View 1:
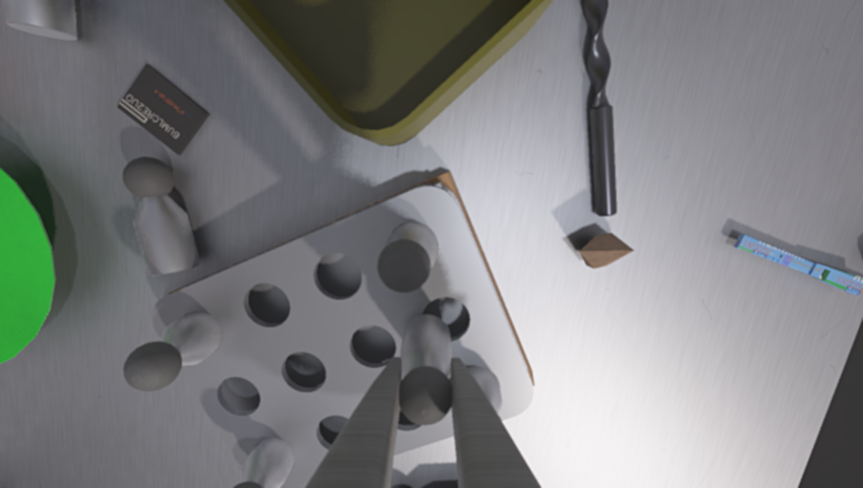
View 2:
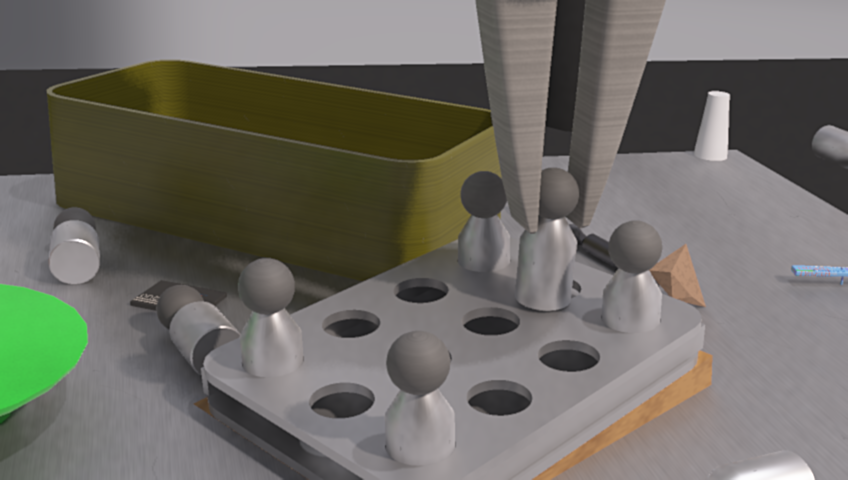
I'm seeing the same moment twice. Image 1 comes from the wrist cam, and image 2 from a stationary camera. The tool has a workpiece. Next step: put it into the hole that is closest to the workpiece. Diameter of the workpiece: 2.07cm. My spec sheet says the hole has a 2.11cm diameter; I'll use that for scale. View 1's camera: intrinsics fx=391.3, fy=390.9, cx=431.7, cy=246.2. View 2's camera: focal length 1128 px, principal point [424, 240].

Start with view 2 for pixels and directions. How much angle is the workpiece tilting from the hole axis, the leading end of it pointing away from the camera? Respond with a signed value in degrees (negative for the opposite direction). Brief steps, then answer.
If it were straight, the workpiece would be seen about 62° from end-on
It's seen about 64° from end-on
Its back end leans 64 - 62 = 2° farther from the camera, so its leading end points closer to the camera
Answer: -2
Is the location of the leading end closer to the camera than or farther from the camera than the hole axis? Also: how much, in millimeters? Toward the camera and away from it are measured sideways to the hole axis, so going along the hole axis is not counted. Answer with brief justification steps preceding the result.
View 2: leading end at [542, 298], hole at [553, 287]
View 1: leading end at [426, 336], hole at [446, 319]
Let g be the gap along the axis, d the offset away from view 2's camera, and s the offset to the right in view 2
s ≈ -3.9 mm
In view 2 it looks -4.2 mm out along the axis: 0.89 g + 0.46 d = -4.2
In view 1 it looks 7.6 mm out along the axis: 0.41 g - 0.82 d + 0.39 s = 7.6
Solving: g = 0.8 mm, d = -10.7 mm
Answer: Closer, 10.7 mm
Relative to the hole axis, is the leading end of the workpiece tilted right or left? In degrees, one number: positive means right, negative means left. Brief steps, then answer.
Leading end at [542, 298]
50 mm back along its center line: [554, 172]
If it were straight, that would be at [545, 173]
The difference has a component of 8.9 px right
At about 2.85 px/mm, that's 8.9 / 2.85 = 3.1 mm
Its back end leans asin(3.1 / 50) = 4° that way, so its leading end points left
Answer: -4
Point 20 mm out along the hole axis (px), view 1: [444, 341]
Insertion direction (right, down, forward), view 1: [0.06, -0.24, 0.97]
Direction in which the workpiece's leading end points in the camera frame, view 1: [-0.01, -0.25, 0.97]
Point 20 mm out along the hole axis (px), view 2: [554, 240]
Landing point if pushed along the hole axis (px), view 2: [542, 300]
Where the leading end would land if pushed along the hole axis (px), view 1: [426, 335]
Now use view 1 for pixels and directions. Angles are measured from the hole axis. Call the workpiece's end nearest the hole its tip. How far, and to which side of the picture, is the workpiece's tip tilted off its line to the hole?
4° to the left
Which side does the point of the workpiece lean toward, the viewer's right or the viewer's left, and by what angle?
The viewer's left, 4°
